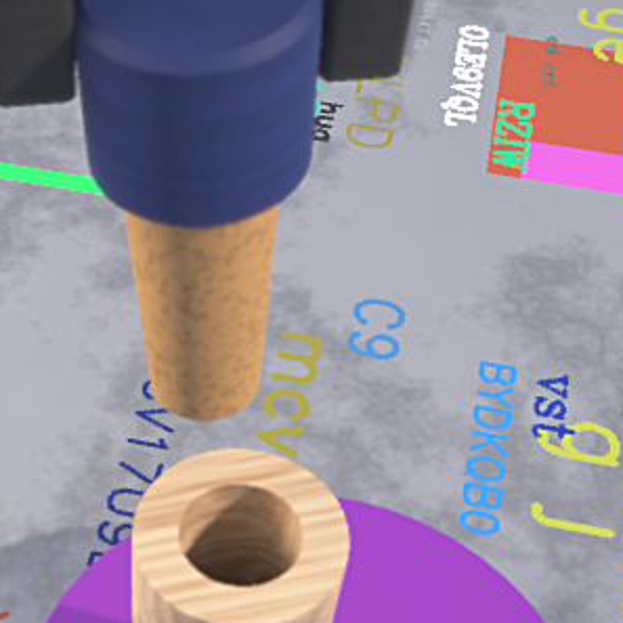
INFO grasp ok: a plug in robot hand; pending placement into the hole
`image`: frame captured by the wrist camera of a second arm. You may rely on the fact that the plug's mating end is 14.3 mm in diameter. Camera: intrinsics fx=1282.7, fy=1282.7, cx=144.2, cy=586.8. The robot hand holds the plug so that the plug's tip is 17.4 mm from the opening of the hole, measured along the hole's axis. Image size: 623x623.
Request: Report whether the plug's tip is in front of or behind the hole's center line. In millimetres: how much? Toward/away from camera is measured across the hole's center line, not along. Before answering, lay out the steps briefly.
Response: Leading end at (205, 379), hole at (240, 534)
Gap along the axis ≈ 17.4 mm
Pushed straight in, it lands at (198, 475)
Its miss has a component of 54.4 px away from the viewer
Scale that way ≈ 6.8 px/mm
Offset = 54.4 / 6.8 = 8.0 mm
So: behind, 8.0 mm
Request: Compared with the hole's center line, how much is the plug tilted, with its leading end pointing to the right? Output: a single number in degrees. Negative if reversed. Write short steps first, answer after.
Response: Leading end at (205, 379)
30 mm back along its center line: (199, 154)
If it were straight, that would be at (220, 153)
The difference has a component of 21.0 px to the left
At about 11.17 px/mm, that's 21.0 / 11.17 = 1.9 mm
Its tail end leans asin(1.9 / 30) = 4° that way, so its leading end points to the right
So: 4
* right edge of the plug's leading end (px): (260, 381)
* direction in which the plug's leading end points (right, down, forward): [0.06, 0.53, 0.84]
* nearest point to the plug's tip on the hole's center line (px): (252, 440)
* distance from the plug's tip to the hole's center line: 9.8 mm
